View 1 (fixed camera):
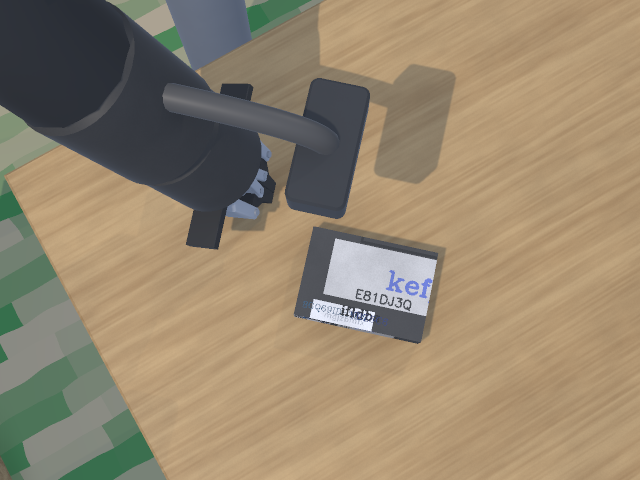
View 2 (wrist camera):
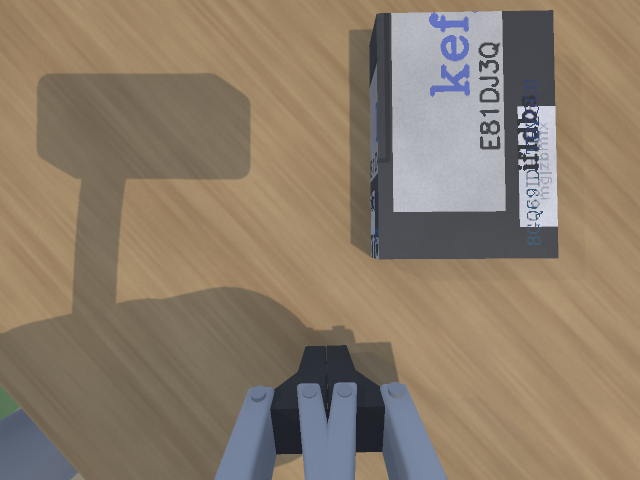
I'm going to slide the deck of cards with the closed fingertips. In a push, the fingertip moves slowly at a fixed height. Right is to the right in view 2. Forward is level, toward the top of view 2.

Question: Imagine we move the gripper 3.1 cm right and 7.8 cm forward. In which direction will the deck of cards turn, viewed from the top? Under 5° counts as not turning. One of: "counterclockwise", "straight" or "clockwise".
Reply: clockwise
